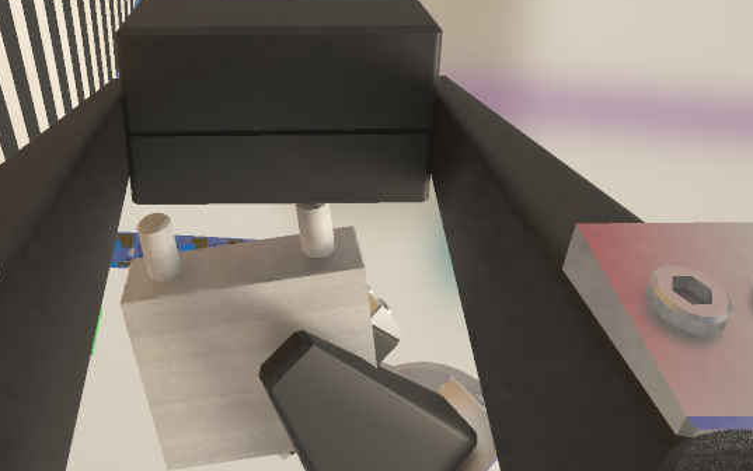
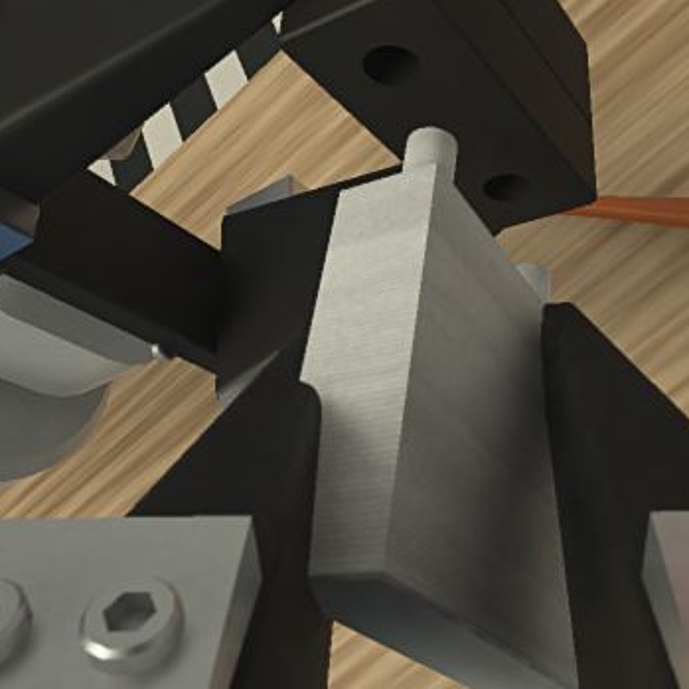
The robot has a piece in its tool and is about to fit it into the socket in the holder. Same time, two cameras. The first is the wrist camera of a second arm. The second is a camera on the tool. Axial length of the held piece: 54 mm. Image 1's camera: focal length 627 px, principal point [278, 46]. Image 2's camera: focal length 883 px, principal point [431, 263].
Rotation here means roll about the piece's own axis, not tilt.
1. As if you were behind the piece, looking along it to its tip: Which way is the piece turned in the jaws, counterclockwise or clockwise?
Counterclockwise
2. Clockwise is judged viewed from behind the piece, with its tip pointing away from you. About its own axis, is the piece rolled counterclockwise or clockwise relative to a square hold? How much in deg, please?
Counterclockwise, 28°
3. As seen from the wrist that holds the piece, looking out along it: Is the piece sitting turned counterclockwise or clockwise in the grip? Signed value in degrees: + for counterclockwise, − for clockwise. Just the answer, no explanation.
+28
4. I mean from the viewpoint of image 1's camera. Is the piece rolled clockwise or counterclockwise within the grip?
Clockwise
